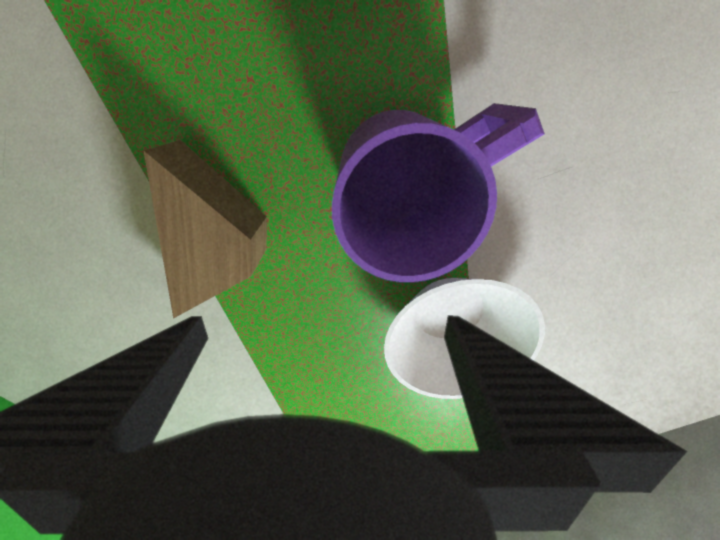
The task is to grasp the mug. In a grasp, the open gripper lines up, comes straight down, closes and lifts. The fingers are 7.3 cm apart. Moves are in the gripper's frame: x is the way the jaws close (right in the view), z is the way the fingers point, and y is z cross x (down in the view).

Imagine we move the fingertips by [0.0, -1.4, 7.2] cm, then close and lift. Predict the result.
It's held firmly, and lifts cleanly.
